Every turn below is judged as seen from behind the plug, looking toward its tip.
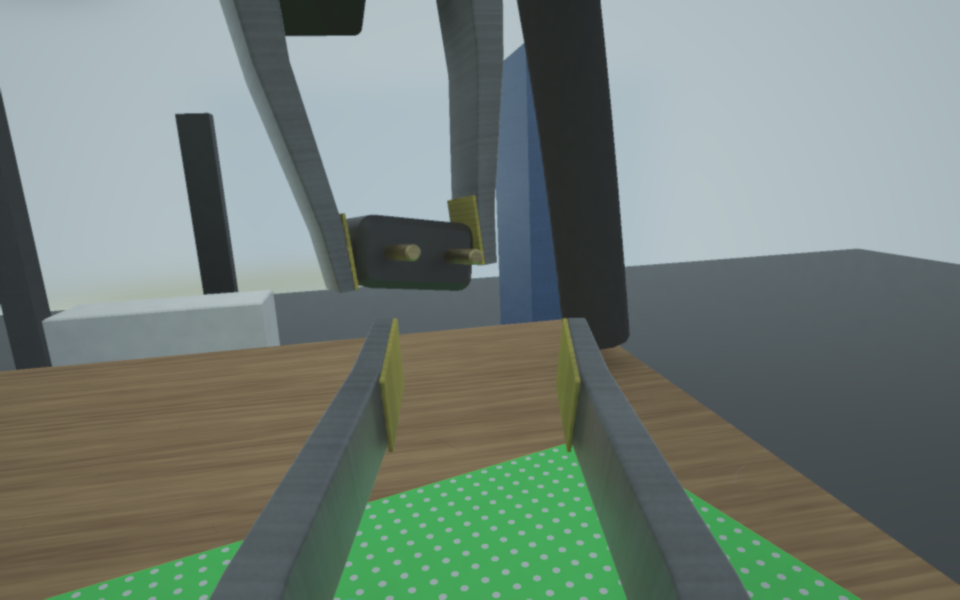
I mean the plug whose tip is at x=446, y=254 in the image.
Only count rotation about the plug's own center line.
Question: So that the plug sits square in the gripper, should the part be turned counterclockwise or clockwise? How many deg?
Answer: clockwise, 13°
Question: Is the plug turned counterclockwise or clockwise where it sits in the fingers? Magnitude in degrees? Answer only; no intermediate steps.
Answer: counterclockwise, 13°
